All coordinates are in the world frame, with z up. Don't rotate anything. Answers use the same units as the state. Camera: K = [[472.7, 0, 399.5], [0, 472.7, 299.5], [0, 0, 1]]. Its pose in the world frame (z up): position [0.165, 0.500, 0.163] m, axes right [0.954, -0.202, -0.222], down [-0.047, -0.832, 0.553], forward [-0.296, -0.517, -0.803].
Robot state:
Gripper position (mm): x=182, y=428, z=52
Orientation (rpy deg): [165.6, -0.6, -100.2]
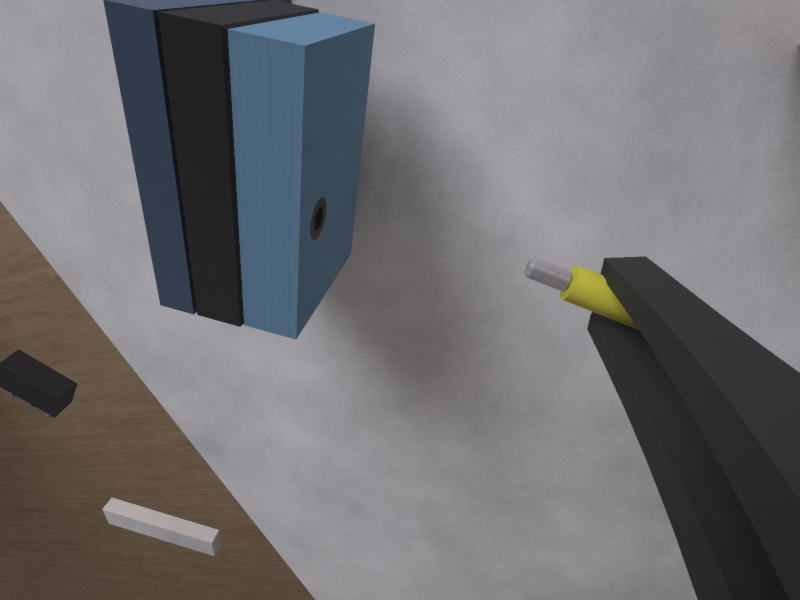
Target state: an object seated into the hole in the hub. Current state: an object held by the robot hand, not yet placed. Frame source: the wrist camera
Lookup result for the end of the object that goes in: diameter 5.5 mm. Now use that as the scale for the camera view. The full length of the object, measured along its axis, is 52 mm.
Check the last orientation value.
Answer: [165.6, -0.6, -100.2]

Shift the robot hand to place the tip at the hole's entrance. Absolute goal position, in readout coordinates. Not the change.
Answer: x=131, y=447, z=54

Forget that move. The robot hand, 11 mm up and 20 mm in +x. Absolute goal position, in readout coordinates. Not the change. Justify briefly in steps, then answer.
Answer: Now at x=182, y=428, z=52
Move by x=20, y=0, z=11
x: 182 + 20 = 202
y: 428 + 0 = 428
z: 52 + 11 = 63
So: x=202, y=428, z=63
